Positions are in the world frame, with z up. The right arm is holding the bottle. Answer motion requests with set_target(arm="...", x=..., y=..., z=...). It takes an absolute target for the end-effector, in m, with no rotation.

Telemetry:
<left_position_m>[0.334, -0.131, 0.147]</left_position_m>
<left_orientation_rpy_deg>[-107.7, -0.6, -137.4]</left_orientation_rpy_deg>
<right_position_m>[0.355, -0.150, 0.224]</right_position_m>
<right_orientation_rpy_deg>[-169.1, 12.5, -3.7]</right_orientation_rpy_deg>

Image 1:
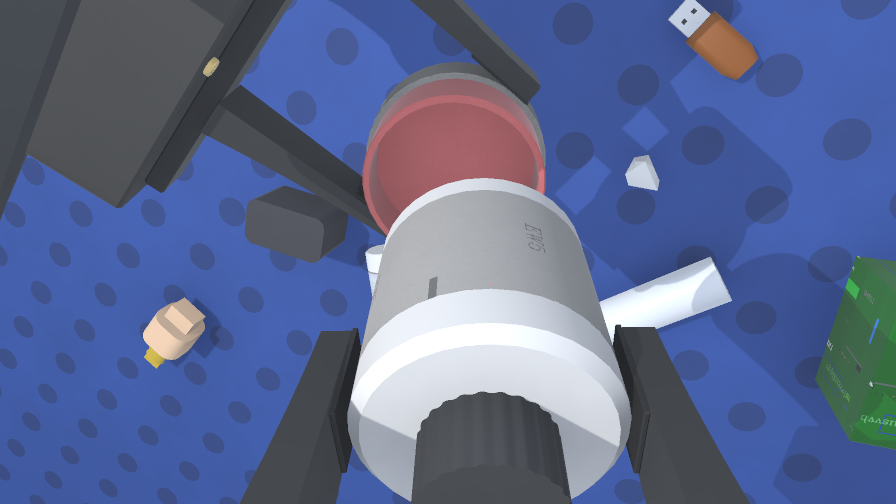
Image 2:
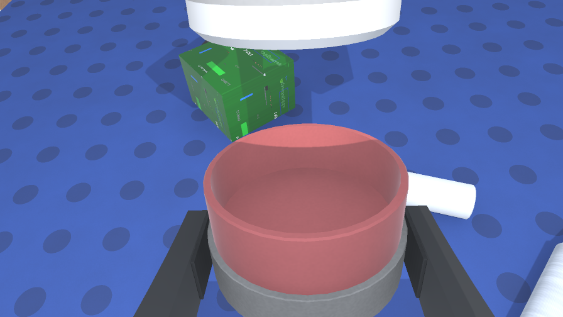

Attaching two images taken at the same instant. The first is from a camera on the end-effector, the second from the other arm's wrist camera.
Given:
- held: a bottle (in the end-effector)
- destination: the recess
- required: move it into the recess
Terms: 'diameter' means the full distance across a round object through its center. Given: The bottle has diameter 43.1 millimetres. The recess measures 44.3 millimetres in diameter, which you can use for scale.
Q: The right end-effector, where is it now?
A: [0.355, -0.150, 0.224]
